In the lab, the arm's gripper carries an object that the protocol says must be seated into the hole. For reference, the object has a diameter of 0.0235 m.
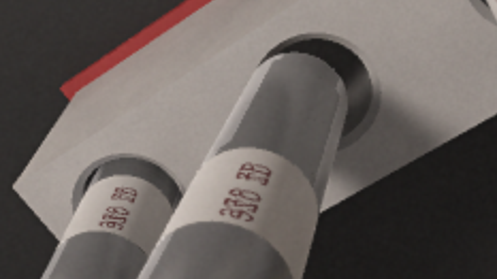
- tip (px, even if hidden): (297,100)
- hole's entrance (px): (315,95)
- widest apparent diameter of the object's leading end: 92 px
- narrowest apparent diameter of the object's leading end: 85 px
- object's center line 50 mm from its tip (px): (257,197)
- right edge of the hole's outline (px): (372,99)
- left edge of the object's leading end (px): (251,95)
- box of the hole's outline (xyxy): [259, 41, 372, 146]
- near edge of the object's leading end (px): (300,56)
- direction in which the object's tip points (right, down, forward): [0.19, -0.45, 0.87]
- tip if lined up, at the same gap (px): (315,101)
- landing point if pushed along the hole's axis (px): (297,94)

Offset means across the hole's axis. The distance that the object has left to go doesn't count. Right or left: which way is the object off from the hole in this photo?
It's off to the left.

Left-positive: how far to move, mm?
-4.2 mm
